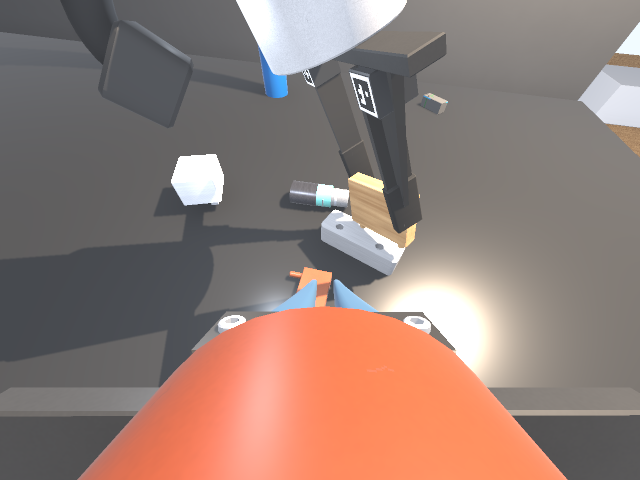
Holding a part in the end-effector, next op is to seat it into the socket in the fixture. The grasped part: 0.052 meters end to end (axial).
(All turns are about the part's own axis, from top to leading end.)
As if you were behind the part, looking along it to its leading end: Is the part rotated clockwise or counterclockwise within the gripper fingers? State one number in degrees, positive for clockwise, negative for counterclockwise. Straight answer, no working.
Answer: -20.5
